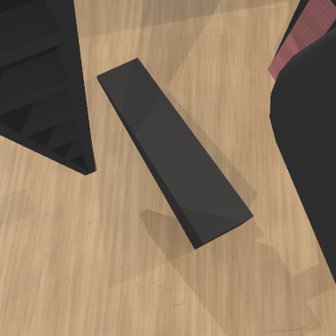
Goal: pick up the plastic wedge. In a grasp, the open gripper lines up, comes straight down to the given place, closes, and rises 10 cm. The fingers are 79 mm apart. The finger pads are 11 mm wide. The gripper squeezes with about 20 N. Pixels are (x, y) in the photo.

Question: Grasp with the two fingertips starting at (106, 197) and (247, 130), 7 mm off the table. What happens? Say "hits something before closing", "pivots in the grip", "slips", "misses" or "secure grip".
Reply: secure grip
